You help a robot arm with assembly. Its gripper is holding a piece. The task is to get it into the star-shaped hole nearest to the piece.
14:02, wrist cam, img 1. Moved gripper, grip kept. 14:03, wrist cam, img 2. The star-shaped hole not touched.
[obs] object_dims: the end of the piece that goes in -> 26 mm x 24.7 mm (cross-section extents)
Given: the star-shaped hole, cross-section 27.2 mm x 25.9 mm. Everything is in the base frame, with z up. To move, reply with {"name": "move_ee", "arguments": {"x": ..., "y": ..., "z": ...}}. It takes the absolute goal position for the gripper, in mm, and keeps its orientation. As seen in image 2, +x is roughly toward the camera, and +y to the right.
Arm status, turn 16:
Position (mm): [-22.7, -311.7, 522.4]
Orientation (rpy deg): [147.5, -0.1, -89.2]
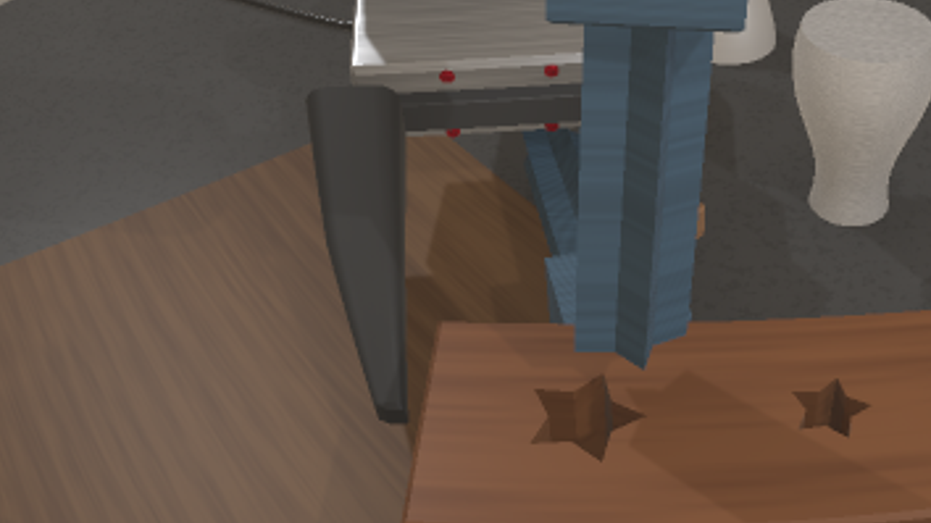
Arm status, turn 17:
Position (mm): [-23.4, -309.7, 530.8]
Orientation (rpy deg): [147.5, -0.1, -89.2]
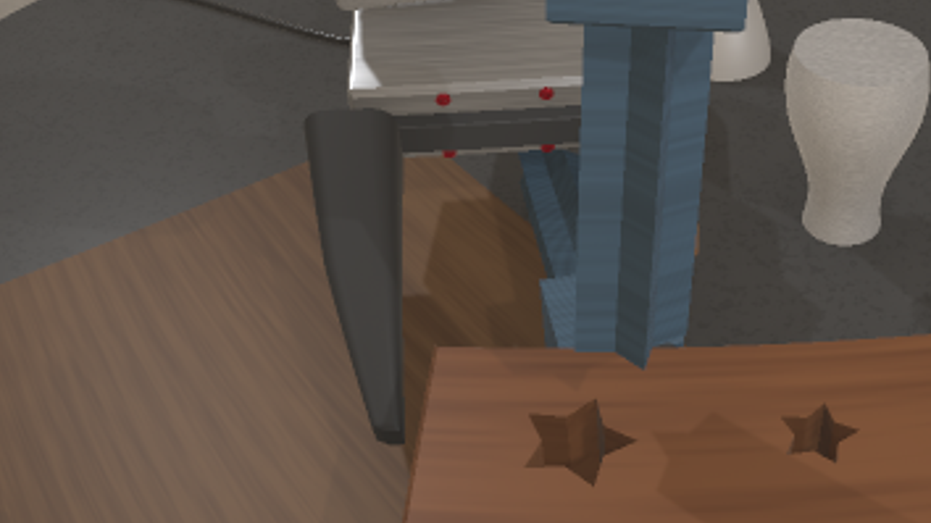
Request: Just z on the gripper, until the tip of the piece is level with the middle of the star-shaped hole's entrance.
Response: {"name": "move_ee", "arguments": {"x": -23.4, "y": -309.7, "z": 506.9}}
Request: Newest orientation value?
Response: [147.5, -0.1, -89.2]
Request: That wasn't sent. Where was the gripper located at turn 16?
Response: [-22.7, -311.7, 522.4]
